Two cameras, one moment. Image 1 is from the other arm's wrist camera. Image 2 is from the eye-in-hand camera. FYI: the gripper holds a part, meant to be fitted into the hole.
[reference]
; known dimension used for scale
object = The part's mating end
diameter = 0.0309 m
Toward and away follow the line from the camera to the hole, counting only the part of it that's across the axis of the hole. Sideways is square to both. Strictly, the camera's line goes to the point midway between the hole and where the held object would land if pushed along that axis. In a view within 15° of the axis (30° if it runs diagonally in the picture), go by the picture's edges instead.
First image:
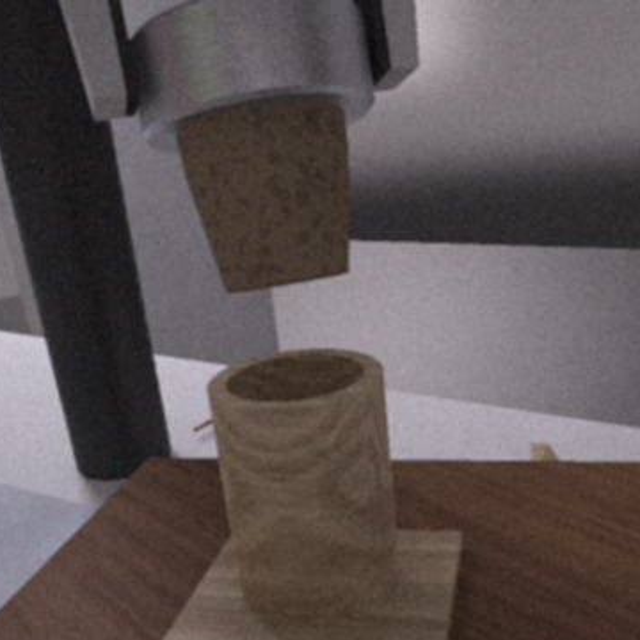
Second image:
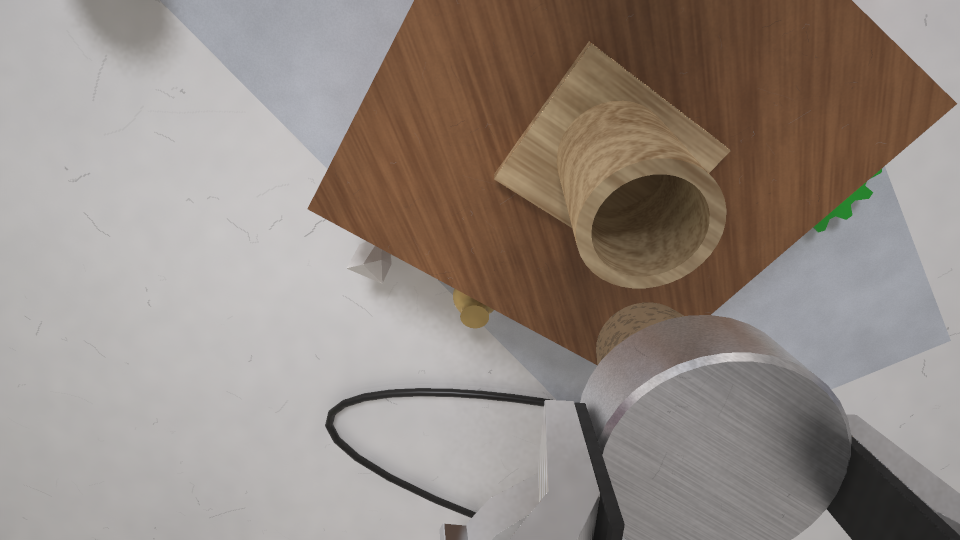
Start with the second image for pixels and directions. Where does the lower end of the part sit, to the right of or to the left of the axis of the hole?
Left
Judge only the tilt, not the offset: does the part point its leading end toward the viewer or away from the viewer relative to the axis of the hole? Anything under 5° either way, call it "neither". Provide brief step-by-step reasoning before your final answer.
If it were straight, the part would be seen about 44° from end-on
It's seen about 32° from end-on
Its rear end leans 44 - 32 = 12° toward the viewer, so its leading end points away from the viewer
So: Away
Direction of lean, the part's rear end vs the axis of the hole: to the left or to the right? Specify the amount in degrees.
8° right
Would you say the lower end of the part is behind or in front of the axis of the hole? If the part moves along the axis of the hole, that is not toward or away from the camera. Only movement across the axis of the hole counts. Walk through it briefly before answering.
The second image: leading end at (643, 346), hole at (649, 228)
The first image: leading end at (288, 282), hole at (295, 376)
Let g be the gap along the axis, d the offset away from the second image's camera, and s the offset to the right in the second image
s ≈ -13.2 mm
In the second image it looks 25.8 mm out along the axis: 0.54 g + 0.84 d + 0.07 s = 25.8
In the first image it looks 17.8 mm out along the axis: 0.95 g - 0.23 d + 0.22 s = 17.8
Solving: g = 25.5 mm, d = 15.4 mm
So: Behind
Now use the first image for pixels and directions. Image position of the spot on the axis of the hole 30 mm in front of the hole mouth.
(278, 242)
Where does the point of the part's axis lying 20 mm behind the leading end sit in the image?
(269, 175)
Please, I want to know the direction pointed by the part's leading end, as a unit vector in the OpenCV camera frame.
[0.17, 0.97, 0.16]
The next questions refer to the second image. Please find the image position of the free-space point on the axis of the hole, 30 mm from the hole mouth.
(683, 292)
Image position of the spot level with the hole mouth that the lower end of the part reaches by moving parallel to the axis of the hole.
(622, 287)
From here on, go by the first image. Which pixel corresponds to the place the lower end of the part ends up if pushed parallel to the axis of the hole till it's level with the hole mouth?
(303, 407)
